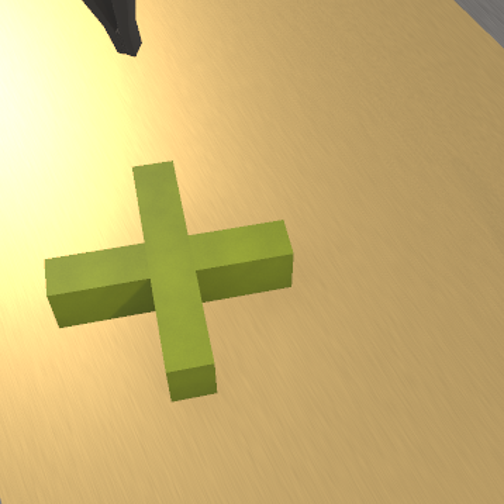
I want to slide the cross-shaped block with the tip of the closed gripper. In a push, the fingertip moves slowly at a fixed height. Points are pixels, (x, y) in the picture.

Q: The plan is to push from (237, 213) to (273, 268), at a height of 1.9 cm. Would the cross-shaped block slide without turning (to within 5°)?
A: No.
